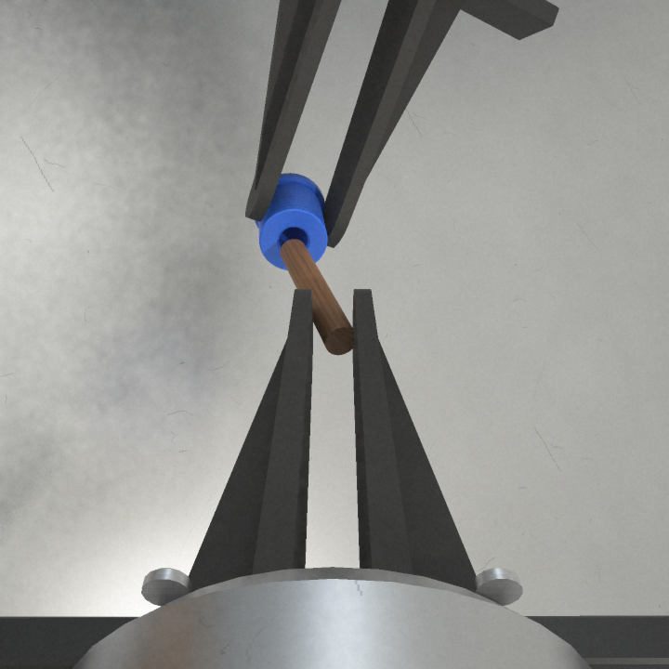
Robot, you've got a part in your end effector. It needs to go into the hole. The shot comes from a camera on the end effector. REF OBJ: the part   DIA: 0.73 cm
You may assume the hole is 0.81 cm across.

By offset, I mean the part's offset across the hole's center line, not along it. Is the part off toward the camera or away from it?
away
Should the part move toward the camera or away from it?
toward
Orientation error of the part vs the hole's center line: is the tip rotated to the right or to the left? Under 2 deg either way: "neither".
Left
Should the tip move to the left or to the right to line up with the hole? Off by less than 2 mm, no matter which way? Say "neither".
neither
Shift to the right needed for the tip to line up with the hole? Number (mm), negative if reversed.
0.5
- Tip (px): (293, 251)
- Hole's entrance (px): (293, 241)
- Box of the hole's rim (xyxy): [279, 228, 308, 254]
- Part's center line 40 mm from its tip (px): (334, 328)
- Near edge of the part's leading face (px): (291, 239)
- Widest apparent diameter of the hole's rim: 29 px
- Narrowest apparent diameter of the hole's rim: 26 px
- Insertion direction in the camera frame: [-0.11, -0.57, 0.82]
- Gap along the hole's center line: 3.1 mm
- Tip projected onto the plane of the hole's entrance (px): (292, 246)
